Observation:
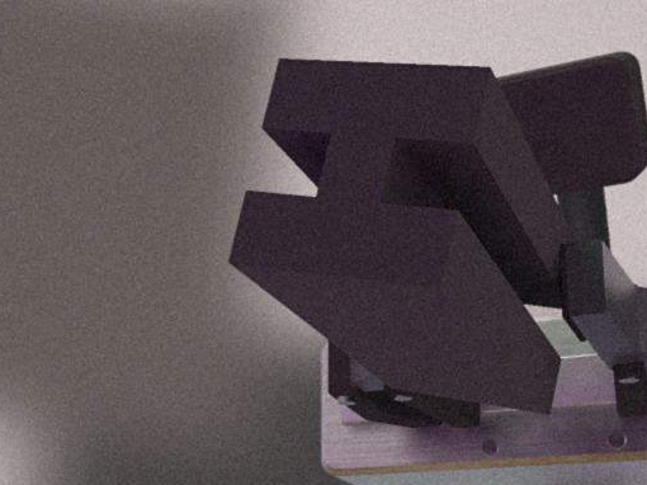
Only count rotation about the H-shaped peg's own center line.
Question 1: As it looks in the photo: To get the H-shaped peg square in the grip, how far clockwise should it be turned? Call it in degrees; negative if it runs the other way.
-13.8
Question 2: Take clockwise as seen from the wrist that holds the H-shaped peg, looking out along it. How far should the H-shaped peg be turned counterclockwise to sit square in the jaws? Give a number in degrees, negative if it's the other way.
-13.8
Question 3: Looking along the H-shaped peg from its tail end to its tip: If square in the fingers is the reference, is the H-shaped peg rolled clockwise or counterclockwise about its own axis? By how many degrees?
Counterclockwise, 13.8 degrees
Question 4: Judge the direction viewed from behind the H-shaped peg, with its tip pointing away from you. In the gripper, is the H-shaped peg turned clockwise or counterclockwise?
Counterclockwise
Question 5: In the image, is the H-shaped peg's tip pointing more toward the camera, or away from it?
Toward
